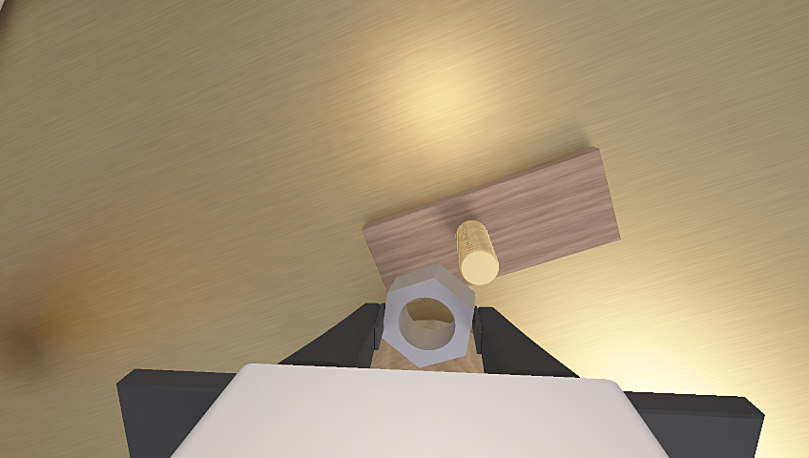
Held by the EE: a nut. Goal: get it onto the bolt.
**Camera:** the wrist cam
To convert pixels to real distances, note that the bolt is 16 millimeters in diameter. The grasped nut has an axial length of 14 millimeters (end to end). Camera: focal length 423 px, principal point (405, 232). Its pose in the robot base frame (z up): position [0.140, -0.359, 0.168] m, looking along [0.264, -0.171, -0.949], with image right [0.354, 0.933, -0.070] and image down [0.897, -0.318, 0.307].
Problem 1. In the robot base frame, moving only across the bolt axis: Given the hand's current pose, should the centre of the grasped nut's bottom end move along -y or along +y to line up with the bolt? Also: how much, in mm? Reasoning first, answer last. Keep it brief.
Move right ≈ 18.4 mm, along [0.22, 0.98, 0.00]
Move farther from the camera ≈ 3.8 mm, along [0.98, -0.22, 0.00]
y: 18.4 × 0.98 + 3.8 × -0.22 = 17.2 mm
Answer: +y, 17.2 mm
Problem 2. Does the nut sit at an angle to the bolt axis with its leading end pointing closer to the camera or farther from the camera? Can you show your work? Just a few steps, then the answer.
Leading end at (432, 305)
10 mm back along its center line: (428, 318)
If it were straight, that would be at (431, 321)
The difference has a component of 2.3 px closer to the camera
At about 2.95 px/mm, that's 2.3 / 2.95 = 0.8 mm
Its back end leans asin(0.8 / 10) = 5° that way, so its leading end points farther from the camera
Answer: Farther
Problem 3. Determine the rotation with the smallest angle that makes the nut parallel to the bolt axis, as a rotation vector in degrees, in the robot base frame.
[-5, 6, 0]
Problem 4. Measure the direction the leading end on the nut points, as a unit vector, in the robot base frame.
[0.10, 0.08, -0.99]
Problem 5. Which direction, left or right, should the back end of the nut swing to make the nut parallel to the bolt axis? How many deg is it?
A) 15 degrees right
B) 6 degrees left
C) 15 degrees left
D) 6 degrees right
D
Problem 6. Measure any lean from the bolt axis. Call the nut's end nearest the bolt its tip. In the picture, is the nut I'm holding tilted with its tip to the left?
No
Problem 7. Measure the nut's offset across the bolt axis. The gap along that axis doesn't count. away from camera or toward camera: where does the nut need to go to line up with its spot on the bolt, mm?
away from camera, 3.8 mm
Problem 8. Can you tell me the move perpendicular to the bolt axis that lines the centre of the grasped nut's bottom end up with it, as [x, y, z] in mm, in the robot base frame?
[7.8, 17.1, 0.0]
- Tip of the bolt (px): (479, 268)
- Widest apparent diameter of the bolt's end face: 36 px
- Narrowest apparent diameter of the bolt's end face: 33 px
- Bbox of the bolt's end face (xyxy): [461, 251, 497, 284]
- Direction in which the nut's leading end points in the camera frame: [0.18, -0.24, 0.95]
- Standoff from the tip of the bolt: 35.3 mm
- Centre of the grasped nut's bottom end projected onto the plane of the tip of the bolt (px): (433, 264)
